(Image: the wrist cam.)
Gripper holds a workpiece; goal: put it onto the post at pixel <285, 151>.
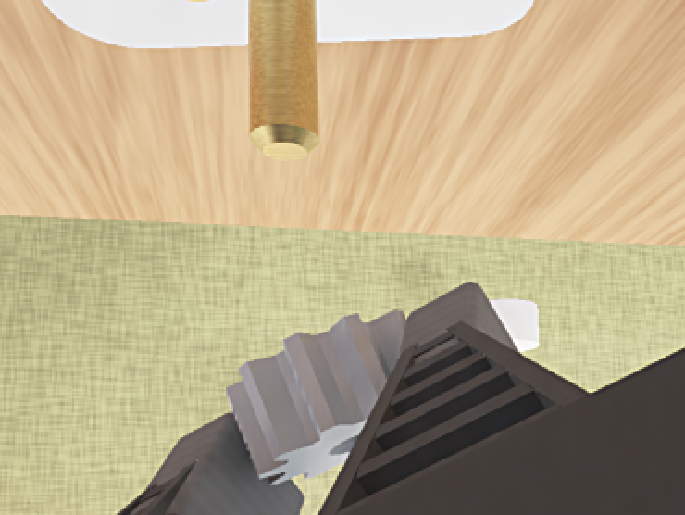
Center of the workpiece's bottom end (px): (325, 359)

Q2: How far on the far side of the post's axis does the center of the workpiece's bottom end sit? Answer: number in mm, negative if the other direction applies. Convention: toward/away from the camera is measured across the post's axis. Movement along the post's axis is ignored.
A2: 12.9

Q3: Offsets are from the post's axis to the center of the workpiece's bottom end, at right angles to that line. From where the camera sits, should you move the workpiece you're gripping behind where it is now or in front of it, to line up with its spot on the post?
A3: In front
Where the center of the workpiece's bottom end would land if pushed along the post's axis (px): (321, 195)
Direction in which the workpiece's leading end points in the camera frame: [-0.40, -0.90, 0.18]
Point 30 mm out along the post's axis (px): (289, 413)

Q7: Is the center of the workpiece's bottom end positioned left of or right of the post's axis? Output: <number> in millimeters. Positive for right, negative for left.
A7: 4.2

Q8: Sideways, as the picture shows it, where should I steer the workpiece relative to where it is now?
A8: Further left
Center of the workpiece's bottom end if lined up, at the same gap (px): (288, 339)
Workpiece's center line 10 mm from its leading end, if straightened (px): (326, 437)

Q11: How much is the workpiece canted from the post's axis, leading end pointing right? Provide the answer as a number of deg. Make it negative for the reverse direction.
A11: -19.7

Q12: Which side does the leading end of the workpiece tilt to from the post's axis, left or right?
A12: Left
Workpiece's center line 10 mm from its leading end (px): (354, 430)
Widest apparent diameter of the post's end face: 44 px
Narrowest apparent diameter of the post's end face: 18 px

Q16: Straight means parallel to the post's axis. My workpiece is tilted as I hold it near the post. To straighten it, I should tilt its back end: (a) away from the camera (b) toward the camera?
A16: a

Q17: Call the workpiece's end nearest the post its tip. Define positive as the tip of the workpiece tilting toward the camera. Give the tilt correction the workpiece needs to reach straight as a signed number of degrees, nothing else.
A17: 9.3
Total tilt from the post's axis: 21.7°
